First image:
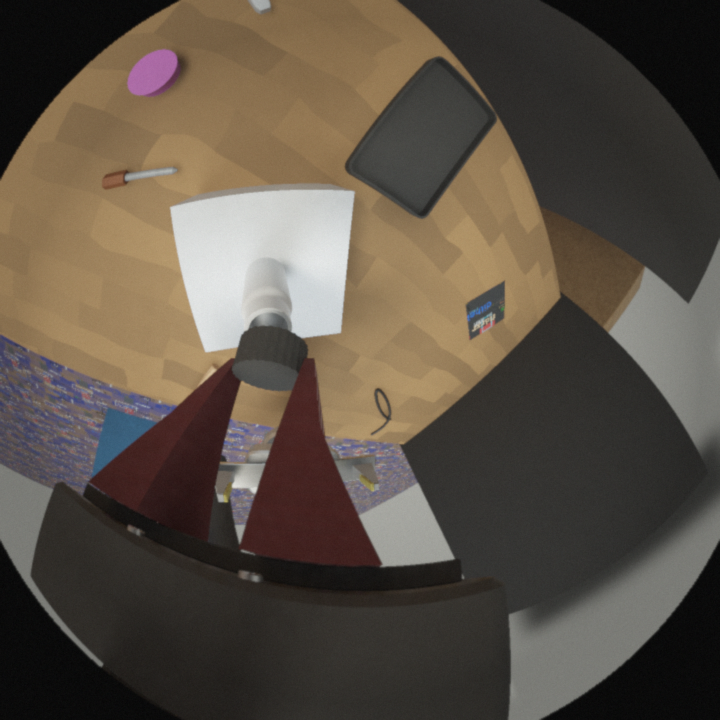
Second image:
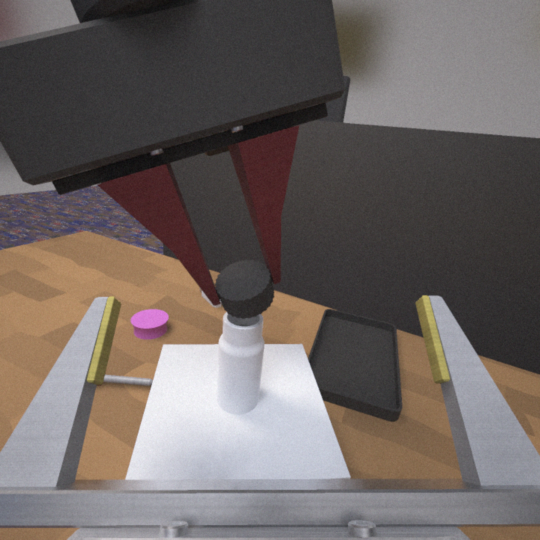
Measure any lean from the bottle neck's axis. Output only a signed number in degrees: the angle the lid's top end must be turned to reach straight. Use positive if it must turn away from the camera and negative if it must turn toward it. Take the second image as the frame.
21
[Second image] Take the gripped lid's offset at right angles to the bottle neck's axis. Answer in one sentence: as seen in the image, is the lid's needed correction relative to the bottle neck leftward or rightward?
Its needed correction is leftward.
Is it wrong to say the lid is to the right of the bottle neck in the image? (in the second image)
No
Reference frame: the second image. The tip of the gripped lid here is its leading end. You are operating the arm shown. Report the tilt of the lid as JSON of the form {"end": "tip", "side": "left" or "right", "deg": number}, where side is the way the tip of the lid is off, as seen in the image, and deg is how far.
{"end": "tip", "side": "right", "deg": 15}
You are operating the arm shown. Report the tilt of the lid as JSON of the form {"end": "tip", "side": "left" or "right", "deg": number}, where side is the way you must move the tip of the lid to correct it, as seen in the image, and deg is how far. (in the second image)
{"end": "tip", "side": "left", "deg": 15}
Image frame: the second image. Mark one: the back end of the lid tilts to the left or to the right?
left
